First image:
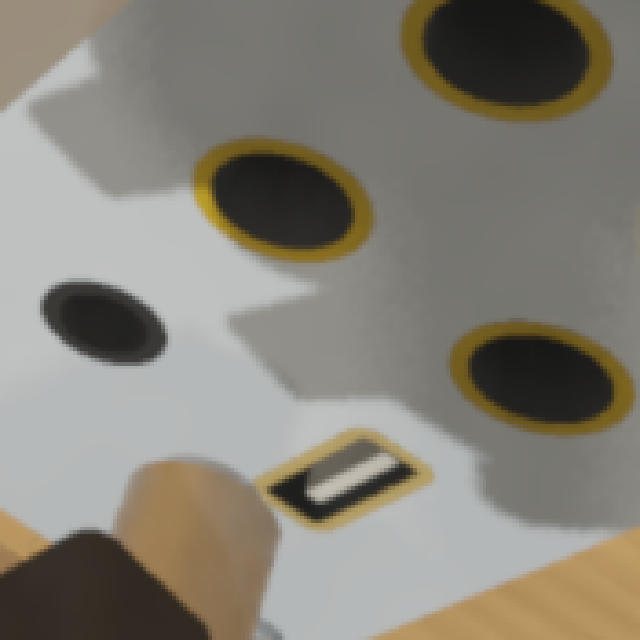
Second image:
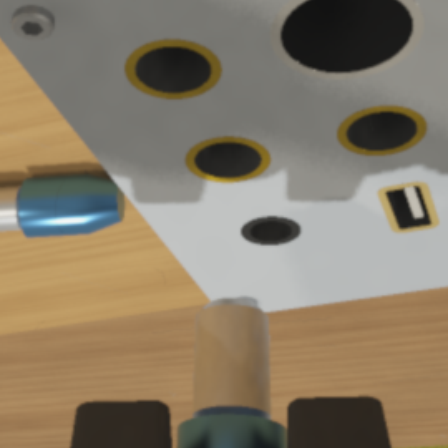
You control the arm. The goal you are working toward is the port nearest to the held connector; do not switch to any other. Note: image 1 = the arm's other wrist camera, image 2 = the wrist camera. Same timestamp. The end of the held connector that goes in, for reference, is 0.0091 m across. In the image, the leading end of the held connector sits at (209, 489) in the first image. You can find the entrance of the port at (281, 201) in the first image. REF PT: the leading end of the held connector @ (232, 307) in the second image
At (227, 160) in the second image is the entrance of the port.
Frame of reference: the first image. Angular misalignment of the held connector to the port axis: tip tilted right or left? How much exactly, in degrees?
3° right

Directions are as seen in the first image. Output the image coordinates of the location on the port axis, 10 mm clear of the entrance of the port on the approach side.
(250, 327)

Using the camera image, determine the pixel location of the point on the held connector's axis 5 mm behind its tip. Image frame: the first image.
(185, 569)

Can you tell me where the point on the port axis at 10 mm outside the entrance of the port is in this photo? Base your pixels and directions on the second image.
(229, 225)

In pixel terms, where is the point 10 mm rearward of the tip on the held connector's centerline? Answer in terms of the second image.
(231, 392)

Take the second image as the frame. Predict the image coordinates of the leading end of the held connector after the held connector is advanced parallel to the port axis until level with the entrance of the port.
(228, 160)

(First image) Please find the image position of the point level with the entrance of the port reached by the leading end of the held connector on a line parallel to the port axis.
(281, 202)
